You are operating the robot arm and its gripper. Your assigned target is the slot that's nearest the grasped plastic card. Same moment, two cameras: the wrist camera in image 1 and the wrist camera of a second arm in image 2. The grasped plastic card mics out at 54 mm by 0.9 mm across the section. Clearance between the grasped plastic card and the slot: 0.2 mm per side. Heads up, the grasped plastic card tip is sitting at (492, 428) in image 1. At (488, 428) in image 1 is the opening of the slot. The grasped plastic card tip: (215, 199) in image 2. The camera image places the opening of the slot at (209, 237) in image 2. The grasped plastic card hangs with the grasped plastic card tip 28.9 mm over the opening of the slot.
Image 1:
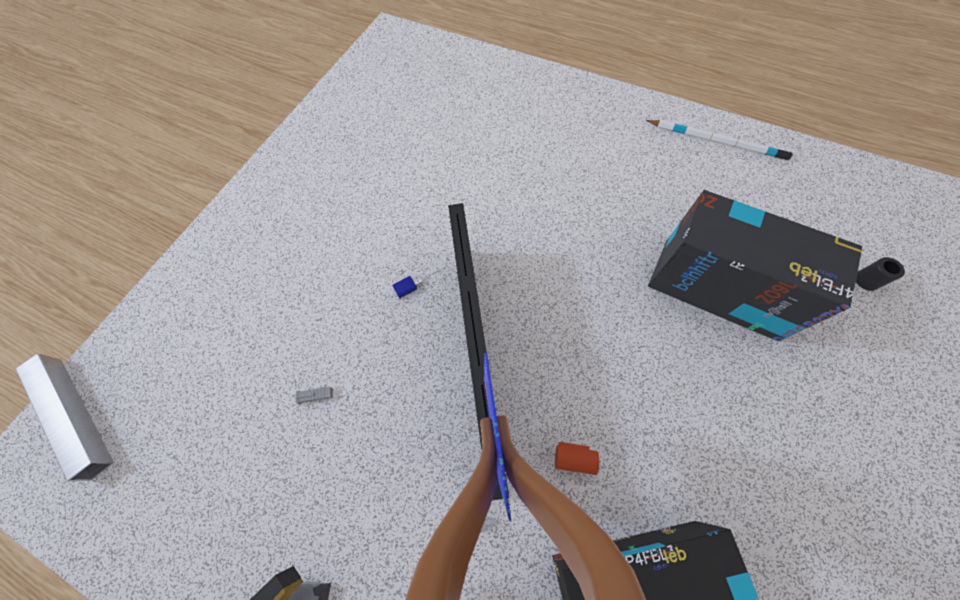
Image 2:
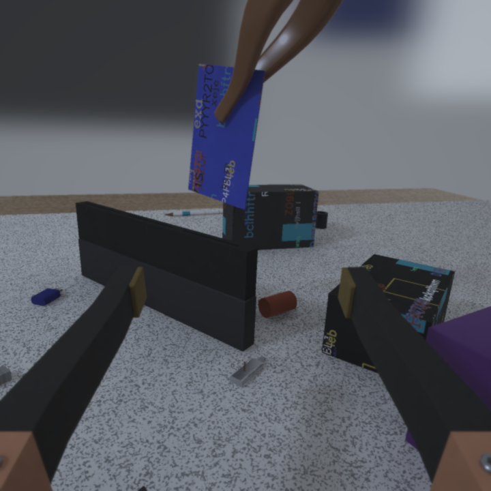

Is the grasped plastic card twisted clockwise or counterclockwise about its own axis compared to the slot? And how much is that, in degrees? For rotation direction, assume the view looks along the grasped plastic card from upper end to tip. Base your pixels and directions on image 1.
0 deg

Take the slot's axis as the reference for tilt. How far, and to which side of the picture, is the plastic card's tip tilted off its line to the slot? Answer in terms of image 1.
2° to the left

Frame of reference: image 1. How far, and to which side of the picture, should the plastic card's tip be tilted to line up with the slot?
2° to the right

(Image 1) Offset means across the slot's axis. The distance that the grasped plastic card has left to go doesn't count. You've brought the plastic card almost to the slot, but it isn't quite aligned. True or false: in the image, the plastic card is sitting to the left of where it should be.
False

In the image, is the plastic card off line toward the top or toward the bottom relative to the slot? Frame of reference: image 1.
Toward the bottom

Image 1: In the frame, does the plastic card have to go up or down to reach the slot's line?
It has to go up in the frame.

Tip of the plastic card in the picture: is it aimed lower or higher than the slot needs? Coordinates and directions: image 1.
higher

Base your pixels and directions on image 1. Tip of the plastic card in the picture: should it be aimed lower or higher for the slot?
lower
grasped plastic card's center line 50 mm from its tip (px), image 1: (494, 430)
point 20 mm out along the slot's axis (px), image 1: (487, 425)
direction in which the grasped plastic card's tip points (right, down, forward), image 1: [0.01, 0.29, 0.96]
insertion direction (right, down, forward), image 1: [0.04, 0.39, 0.92]
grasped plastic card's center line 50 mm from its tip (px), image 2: (223, 126)
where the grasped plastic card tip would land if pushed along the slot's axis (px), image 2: (214, 238)
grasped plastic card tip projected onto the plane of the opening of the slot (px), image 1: (492, 433)
